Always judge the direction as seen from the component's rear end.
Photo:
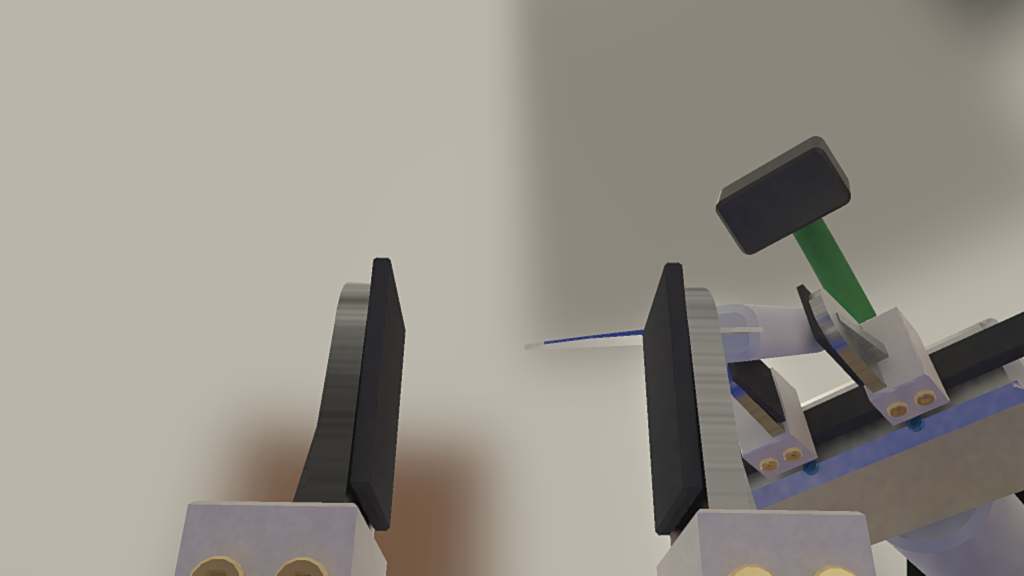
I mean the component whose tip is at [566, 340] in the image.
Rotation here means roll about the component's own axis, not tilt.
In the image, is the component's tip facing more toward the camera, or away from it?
Toward
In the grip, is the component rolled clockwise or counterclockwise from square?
Counterclockwise
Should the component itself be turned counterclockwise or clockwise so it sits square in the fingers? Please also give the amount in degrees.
20.1° clockwise
